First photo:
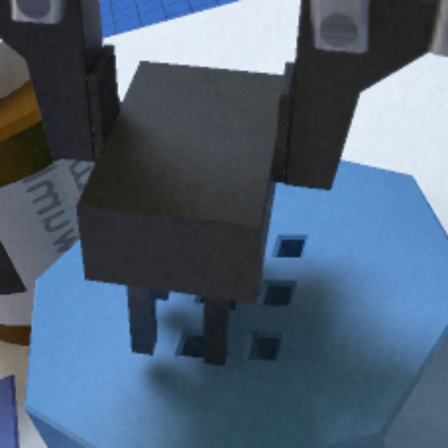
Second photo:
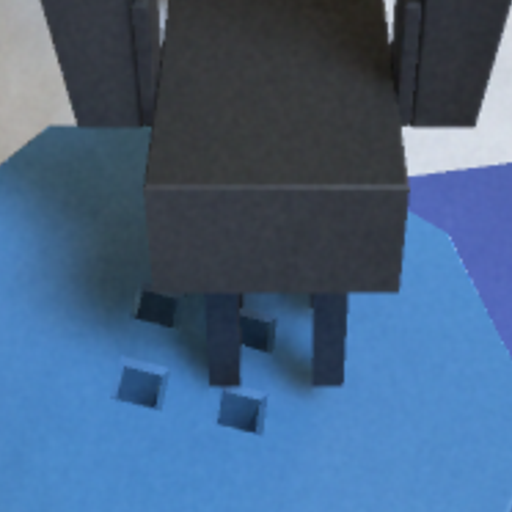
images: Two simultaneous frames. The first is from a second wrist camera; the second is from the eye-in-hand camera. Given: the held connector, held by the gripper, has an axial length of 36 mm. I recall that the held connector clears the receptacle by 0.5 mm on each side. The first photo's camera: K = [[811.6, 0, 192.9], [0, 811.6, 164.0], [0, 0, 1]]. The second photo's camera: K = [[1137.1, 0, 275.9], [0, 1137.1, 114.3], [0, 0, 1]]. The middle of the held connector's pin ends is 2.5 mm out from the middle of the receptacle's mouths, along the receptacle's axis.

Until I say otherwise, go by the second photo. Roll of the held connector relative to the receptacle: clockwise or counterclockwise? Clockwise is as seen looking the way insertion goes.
counterclockwise

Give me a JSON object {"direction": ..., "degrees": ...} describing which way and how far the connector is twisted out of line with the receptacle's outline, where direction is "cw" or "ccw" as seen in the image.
{"direction": "ccw", "degrees": 5}

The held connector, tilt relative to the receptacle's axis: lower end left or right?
right

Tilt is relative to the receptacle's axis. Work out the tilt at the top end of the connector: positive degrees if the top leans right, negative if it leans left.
-15°

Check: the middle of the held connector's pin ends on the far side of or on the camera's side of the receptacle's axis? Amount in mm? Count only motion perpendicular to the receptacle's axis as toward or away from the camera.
far side, 5 mm

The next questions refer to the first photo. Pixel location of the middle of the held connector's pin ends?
(193, 296)

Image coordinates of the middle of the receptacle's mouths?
(245, 292)

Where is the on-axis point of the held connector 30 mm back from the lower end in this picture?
(193, 165)

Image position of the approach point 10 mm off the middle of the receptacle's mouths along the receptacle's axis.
(231, 251)

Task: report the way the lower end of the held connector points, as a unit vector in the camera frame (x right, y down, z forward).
[0.00, 0.78, 0.63]

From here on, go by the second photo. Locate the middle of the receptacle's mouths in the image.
(205, 316)

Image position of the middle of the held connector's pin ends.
(276, 298)

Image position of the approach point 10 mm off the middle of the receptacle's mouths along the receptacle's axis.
(224, 264)

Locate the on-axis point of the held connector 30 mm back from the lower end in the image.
(276, 113)

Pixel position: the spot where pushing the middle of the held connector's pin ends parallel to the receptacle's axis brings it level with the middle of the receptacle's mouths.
(271, 310)

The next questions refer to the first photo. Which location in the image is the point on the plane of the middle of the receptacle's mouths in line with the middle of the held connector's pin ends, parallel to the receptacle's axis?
(196, 306)
